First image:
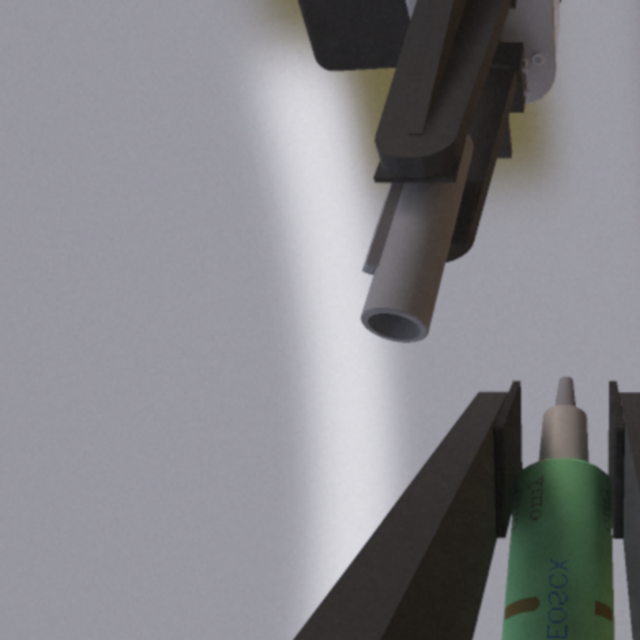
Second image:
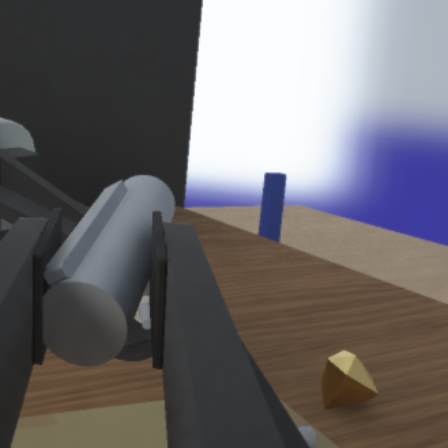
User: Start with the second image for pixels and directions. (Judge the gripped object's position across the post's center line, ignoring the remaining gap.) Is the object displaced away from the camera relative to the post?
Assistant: No

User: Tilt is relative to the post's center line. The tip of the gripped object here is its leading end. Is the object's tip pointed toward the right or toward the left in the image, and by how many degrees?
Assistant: Toward the right, 11°

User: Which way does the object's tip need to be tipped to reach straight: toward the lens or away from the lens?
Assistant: Away from the lens, by 4°.

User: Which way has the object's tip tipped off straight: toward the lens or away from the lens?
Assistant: Toward the lens, by 4°.

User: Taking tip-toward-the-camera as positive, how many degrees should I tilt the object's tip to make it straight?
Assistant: -4 degrees
